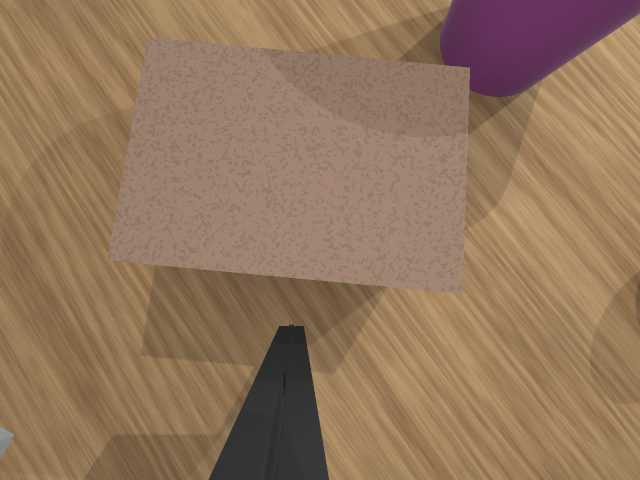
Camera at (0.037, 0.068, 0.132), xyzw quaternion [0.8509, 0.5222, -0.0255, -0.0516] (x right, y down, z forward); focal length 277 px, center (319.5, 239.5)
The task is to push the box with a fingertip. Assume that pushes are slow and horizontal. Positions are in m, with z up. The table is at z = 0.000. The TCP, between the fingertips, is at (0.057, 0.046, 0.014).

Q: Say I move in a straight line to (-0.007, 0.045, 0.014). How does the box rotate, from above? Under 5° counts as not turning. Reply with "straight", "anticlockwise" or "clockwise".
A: clockwise

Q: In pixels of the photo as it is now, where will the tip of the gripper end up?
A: (224, 204)

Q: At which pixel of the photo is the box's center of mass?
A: (303, 195)

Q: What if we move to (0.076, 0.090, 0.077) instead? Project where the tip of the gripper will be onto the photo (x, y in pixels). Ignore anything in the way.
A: (513, 402)
